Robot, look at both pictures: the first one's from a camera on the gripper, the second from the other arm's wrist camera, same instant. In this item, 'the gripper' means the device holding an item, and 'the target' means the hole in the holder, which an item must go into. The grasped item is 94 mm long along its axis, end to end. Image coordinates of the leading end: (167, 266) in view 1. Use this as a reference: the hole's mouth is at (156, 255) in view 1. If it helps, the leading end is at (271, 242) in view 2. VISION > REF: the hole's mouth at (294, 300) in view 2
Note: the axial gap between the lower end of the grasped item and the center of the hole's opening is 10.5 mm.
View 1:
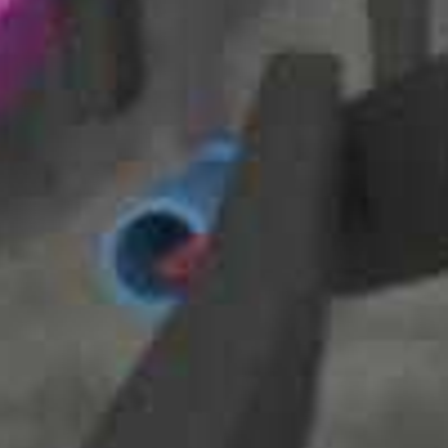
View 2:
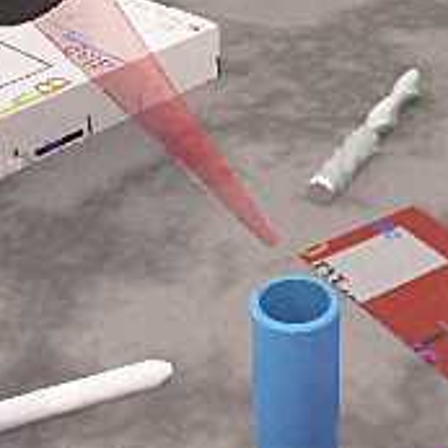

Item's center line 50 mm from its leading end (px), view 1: (337, 204)
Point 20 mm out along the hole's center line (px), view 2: (293, 184)
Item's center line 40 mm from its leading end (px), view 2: (103, 44)
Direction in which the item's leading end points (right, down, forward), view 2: [0.49, 0.61, 0.62]
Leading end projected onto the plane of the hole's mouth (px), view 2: (273, 301)
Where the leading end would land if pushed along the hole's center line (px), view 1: (182, 253)

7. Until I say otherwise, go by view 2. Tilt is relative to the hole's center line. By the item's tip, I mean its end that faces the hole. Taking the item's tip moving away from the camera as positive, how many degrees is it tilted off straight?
13.1°

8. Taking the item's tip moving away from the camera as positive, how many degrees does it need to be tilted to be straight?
-13.1°

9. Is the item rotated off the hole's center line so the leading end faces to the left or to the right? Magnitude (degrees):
Right, 28.2°

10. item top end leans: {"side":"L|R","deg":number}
{"side":"L","deg":28.2}

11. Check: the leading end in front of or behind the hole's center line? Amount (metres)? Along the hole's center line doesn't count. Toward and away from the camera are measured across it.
0.000 m
